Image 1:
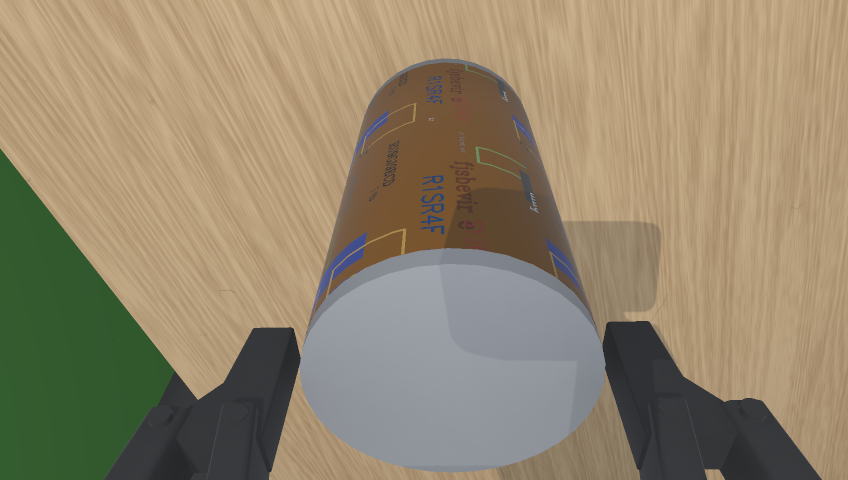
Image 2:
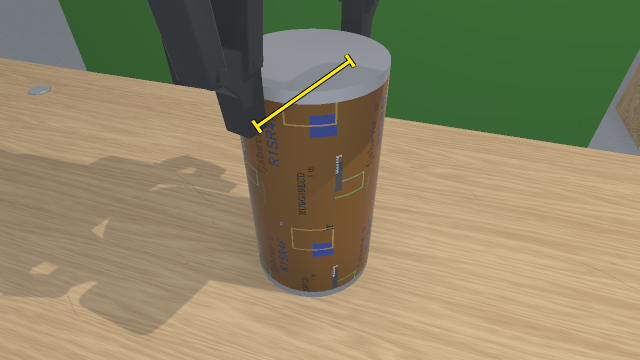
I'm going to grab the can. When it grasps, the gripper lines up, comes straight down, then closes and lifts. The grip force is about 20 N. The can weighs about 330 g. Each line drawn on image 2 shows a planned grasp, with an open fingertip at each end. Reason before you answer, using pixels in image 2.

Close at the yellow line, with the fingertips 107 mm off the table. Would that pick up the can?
Open fingertips: (256, 126) and (350, 60)
Way in: clear.
The fingers overlap it by 15 mm from their tips.
Width at the pads: 65 mm
Once gripped, the pads press on it head-on.
Weight: about 330 g
Center of mass: (312, 172), 0 mm horizontally from the middle of where it's gripped
The pads can hold that.
Answer: Yes
